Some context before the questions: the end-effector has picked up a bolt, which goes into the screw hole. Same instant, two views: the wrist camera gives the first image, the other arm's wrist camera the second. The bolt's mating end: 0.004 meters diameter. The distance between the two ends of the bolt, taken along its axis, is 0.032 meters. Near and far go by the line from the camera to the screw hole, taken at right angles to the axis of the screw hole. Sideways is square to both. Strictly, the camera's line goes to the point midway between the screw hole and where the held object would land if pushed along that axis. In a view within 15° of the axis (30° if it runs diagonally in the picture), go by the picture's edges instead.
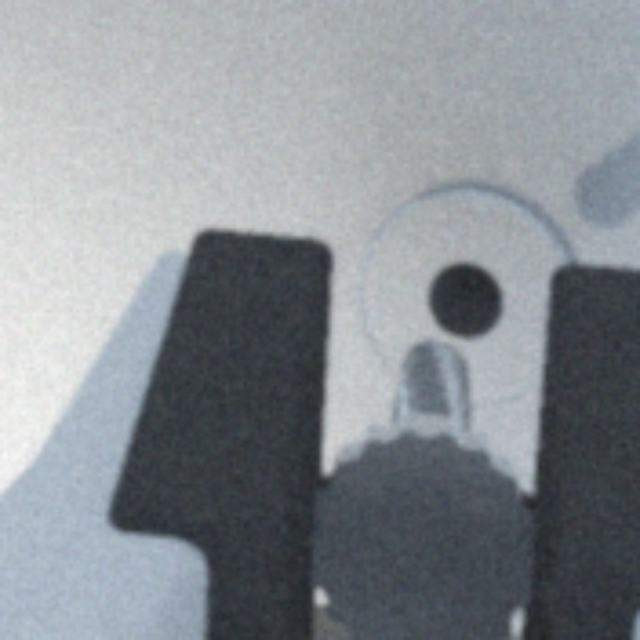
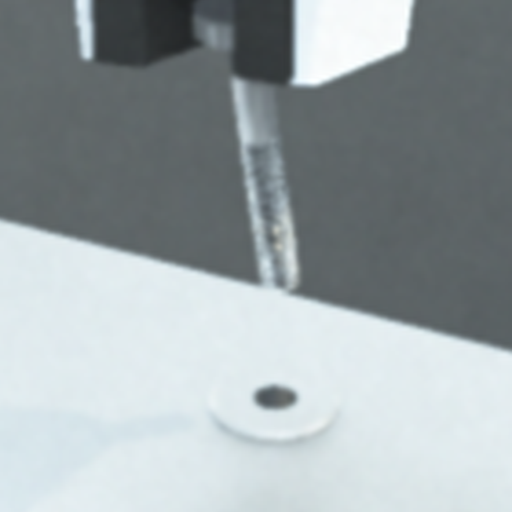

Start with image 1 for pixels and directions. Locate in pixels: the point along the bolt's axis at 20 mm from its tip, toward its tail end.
(427, 470)

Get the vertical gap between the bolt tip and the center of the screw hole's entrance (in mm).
13.7

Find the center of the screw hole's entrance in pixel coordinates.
(465, 300)

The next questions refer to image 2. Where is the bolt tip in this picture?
(280, 282)

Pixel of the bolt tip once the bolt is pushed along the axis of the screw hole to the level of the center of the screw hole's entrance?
(278, 393)

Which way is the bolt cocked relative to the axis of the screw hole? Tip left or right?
right

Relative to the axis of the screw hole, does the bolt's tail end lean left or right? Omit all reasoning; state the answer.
left

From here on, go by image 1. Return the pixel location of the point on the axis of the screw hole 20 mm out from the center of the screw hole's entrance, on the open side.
(419, 389)

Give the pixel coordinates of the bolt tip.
(434, 372)

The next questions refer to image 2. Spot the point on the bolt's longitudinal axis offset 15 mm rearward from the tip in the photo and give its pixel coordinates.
(262, 154)

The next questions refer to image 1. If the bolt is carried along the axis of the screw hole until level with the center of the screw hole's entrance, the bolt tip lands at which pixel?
(464, 313)

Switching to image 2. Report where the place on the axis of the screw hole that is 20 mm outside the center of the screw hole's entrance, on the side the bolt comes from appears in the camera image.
(277, 232)

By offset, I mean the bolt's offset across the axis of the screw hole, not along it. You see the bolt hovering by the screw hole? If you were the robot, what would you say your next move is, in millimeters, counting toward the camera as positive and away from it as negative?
+0.7 mm

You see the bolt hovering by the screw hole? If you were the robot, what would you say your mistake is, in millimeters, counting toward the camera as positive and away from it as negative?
-0.7 mm

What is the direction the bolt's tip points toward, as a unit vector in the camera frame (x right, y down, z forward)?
[0.11, 0.82, 0.56]

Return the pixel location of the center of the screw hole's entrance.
(275, 397)
